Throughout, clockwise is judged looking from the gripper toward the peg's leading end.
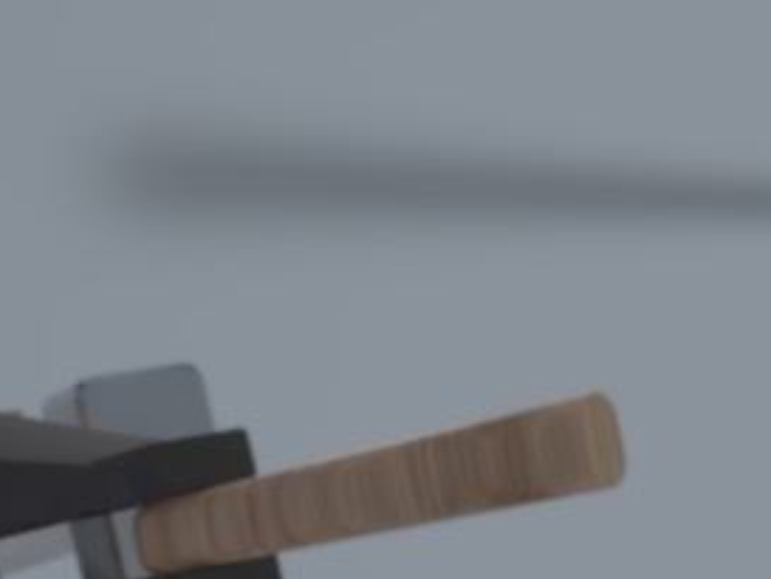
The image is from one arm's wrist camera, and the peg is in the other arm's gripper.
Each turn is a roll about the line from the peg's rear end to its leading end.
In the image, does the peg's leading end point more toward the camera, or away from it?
toward
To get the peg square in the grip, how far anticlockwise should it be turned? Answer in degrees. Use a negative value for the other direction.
-3.8
